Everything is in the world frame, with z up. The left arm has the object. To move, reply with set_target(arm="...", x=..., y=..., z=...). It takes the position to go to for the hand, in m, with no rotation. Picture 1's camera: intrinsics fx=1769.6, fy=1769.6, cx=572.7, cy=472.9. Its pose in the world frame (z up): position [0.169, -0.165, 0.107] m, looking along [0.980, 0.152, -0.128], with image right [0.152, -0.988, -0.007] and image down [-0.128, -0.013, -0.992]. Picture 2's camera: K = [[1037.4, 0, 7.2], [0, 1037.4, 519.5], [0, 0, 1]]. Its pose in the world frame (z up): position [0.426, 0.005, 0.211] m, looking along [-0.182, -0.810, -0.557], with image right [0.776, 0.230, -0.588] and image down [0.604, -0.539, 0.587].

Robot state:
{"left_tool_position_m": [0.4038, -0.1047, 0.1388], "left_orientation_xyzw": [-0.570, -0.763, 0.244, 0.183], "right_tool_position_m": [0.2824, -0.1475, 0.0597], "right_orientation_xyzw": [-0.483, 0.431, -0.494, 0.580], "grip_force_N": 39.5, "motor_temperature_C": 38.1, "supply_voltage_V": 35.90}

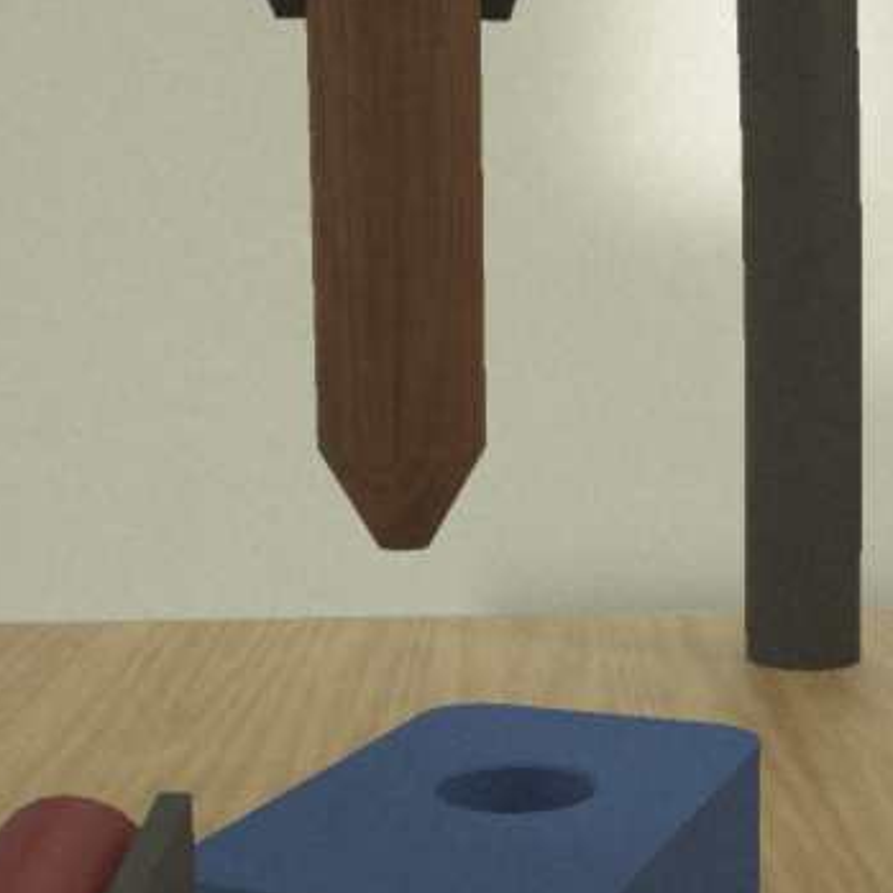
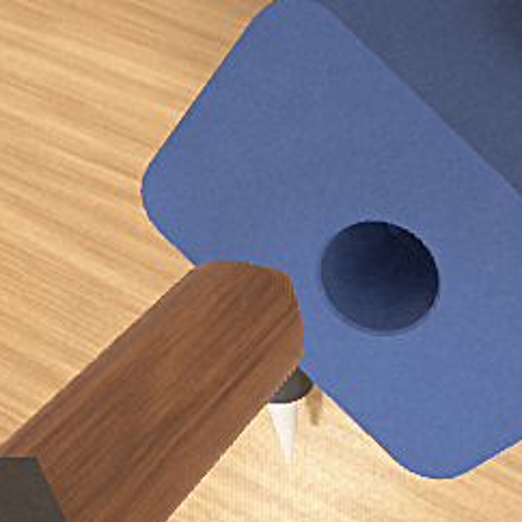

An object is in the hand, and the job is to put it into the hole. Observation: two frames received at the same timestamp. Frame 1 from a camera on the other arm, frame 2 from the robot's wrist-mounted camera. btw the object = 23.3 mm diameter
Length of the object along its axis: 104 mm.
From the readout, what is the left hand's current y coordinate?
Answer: -0.1047

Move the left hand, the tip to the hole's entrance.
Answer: set_target(arm="left", x=0.4149, y=-0.1179, z=0.1016)

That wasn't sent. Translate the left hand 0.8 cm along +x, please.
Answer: set_target(arm="left", x=0.4118, y=-0.1047, z=0.1388)
